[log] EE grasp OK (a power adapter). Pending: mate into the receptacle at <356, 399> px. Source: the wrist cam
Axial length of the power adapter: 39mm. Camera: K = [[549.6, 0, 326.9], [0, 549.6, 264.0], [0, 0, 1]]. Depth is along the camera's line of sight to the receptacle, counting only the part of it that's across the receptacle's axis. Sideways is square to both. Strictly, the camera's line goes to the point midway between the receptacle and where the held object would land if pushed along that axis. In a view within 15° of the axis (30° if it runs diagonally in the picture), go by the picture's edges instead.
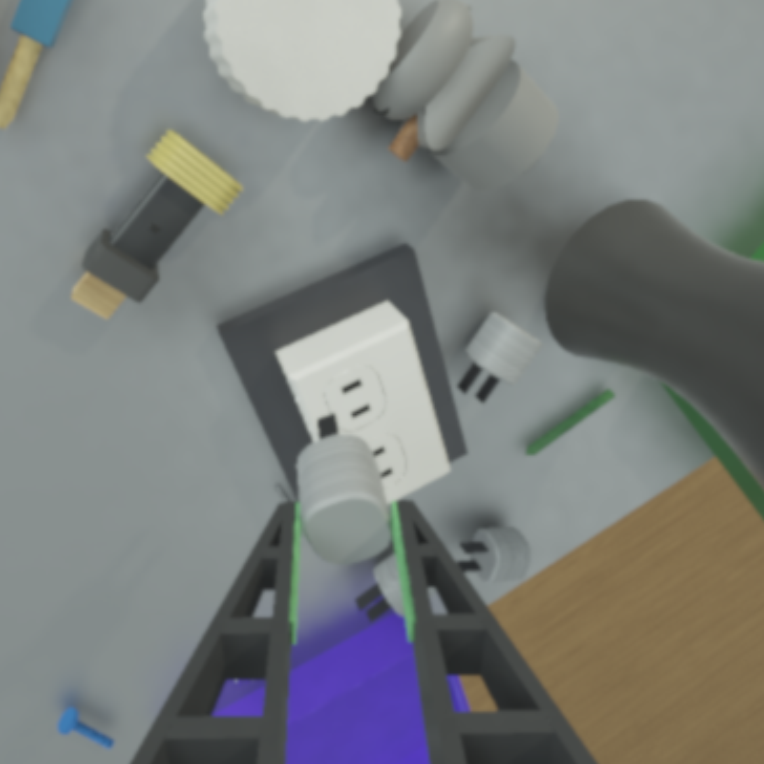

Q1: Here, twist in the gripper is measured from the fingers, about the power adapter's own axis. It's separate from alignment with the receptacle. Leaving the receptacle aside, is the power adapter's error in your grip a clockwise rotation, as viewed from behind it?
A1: No
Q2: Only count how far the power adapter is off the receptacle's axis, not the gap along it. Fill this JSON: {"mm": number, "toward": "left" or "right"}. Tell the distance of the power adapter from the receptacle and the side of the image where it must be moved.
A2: {"mm": 13, "toward": "right"}
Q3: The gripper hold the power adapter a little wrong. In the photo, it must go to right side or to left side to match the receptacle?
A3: Right side
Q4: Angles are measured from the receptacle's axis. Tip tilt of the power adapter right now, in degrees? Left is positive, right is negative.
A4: -13°
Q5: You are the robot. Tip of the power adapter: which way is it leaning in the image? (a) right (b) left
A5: a
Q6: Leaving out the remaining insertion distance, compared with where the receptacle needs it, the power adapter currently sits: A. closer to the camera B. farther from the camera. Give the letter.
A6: A
